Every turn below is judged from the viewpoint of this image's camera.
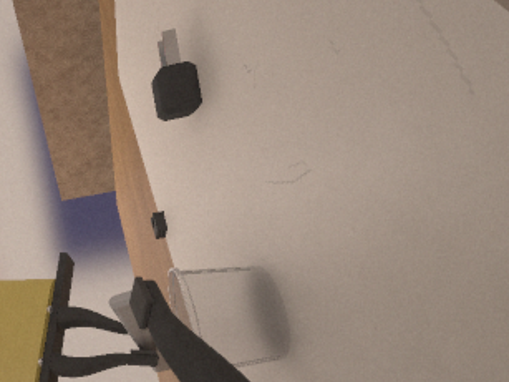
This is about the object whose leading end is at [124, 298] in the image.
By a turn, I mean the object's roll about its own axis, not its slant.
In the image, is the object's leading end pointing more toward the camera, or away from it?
Toward
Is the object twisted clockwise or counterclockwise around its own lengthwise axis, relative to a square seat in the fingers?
Counterclockwise
